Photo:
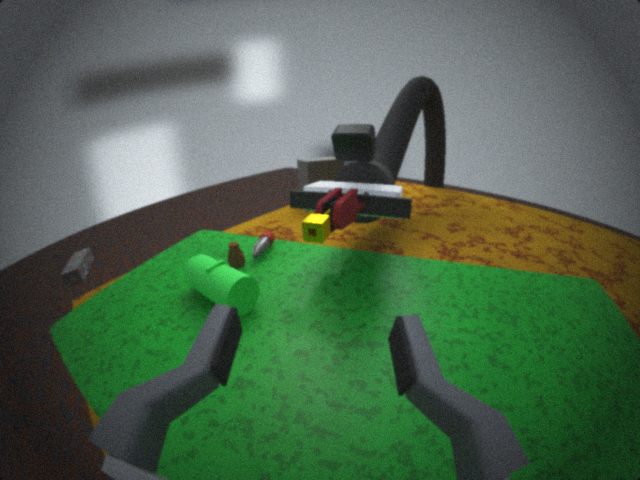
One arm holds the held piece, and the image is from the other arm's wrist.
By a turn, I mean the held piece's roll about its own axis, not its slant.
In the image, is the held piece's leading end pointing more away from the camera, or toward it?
toward
